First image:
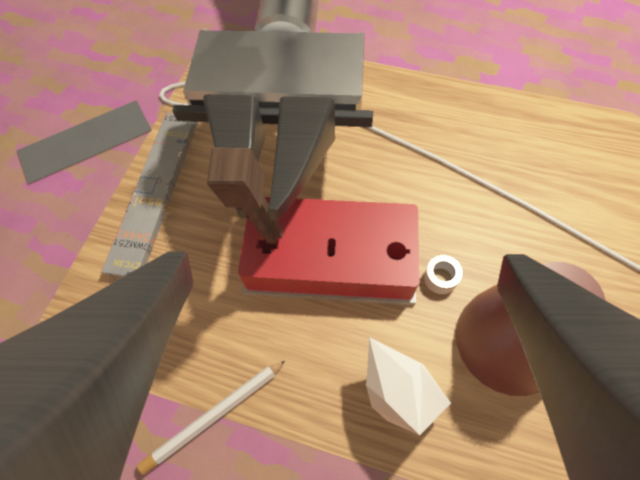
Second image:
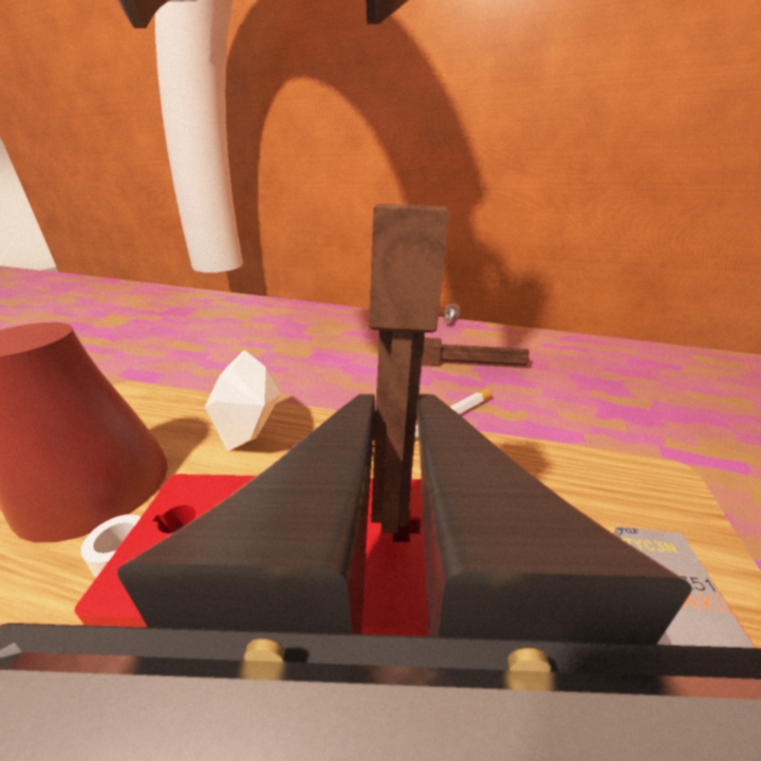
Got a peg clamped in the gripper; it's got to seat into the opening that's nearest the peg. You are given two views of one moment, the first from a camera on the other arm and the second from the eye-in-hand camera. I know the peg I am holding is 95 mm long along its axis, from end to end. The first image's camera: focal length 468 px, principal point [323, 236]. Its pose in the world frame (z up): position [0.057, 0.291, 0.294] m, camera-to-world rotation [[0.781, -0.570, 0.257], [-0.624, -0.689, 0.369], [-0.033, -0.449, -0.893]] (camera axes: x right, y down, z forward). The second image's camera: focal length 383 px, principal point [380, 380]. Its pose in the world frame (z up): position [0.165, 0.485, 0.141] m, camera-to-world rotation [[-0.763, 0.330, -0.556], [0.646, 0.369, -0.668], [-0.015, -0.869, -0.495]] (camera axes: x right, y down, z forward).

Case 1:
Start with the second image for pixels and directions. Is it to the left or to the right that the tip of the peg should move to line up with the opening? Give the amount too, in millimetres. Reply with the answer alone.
right, 4 mm

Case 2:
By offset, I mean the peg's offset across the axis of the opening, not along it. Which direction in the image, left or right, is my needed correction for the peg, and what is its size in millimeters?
Right, 4 mm

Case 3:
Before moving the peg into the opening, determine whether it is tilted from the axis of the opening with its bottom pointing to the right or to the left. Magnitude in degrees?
left, 3 deg

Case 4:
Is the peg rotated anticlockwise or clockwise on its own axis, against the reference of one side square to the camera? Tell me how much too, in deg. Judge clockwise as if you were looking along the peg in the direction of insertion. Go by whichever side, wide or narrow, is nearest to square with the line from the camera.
anticlockwise, 2 deg

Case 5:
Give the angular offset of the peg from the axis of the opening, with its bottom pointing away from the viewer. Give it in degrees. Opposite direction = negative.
-9

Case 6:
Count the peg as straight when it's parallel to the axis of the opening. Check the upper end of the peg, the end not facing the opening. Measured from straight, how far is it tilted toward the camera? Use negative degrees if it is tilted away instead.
-9°

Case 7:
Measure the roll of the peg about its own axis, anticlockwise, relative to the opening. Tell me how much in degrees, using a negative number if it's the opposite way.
0

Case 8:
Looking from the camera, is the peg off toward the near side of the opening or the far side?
Near side

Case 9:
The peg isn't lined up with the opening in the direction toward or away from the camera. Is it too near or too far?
Too near

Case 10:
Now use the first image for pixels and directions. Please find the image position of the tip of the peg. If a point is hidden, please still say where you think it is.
[273, 234]

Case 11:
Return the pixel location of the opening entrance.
[267, 243]

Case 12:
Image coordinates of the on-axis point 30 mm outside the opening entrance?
[259, 221]

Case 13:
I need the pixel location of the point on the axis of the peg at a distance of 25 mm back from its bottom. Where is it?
[264, 220]

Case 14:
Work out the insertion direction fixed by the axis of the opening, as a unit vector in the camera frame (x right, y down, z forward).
[0.03, 0.45, 0.89]

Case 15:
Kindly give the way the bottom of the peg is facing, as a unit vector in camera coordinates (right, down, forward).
[0.10, 0.31, 0.95]

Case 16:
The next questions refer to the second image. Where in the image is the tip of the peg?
[389, 520]

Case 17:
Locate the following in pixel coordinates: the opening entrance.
[401, 524]

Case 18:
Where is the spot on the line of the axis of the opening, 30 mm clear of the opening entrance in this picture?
[402, 459]

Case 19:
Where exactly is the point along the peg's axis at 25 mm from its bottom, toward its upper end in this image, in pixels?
[393, 455]

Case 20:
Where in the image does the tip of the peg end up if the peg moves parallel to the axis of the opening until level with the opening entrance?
[389, 533]

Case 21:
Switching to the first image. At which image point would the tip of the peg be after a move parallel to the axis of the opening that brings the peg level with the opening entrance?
[274, 238]

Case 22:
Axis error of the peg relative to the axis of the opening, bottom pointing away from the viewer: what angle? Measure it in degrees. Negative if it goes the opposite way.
7

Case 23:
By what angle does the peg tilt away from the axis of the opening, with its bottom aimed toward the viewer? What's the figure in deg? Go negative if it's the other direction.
-7

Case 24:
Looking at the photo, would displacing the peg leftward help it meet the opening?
Yes

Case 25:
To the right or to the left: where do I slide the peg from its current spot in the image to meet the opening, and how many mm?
To the left, 5 mm

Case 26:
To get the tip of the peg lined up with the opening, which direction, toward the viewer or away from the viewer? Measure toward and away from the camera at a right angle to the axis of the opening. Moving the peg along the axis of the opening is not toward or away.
toward

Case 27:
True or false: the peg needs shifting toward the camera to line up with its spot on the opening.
True
